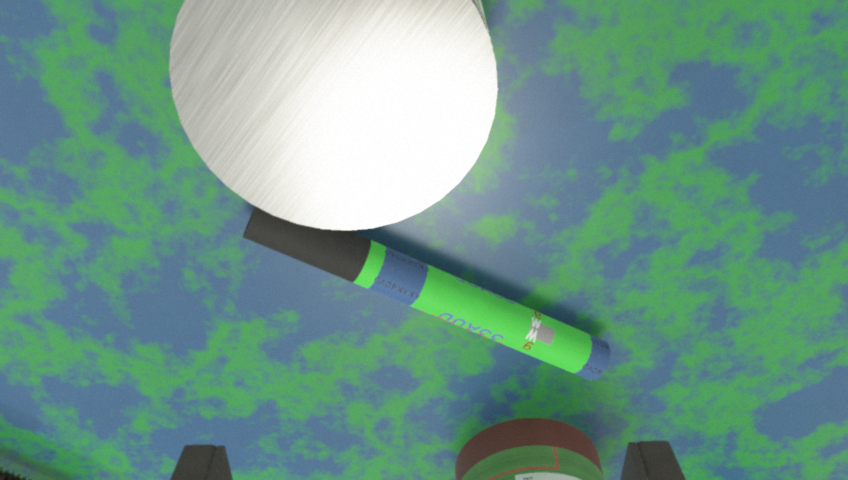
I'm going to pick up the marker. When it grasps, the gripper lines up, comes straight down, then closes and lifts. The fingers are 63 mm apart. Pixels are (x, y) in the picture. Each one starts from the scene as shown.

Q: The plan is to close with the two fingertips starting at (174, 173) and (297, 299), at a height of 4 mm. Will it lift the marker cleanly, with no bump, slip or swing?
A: No

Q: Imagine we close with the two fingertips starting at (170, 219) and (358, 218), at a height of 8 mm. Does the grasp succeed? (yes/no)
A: no

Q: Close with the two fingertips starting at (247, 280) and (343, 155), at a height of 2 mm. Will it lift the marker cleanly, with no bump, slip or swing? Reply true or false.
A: false
